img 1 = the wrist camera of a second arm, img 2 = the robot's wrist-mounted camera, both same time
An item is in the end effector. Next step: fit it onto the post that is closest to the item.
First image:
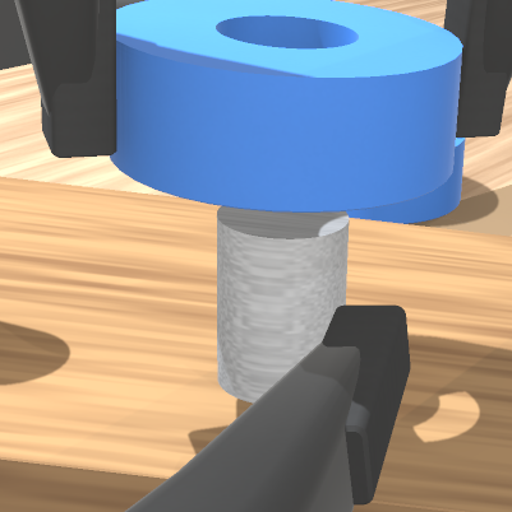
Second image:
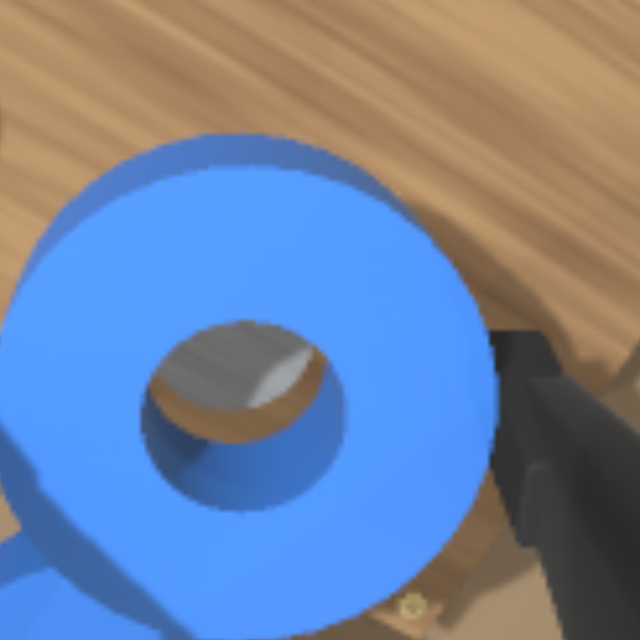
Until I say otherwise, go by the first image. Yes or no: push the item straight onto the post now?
Yes. It's lined up and straight, so push it straight on.
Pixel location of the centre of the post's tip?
x=283, y=215
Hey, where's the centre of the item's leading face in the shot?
x=285, y=154
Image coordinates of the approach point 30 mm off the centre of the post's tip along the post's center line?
x=286, y=38
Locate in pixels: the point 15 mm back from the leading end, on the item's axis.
x=287, y=65
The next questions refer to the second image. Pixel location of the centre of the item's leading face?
x=235, y=358
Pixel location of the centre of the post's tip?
x=230, y=331
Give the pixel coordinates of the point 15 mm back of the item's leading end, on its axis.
x=241, y=401
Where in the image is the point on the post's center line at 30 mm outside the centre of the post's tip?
x=242, y=414
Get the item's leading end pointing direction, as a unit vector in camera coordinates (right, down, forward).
[0.04, -0.33, 0.94]
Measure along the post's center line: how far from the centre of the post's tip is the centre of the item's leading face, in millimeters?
10.7 mm
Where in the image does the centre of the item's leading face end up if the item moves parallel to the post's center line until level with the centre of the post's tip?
x=231, y=331
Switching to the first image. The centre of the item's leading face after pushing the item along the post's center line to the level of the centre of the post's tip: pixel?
x=284, y=215
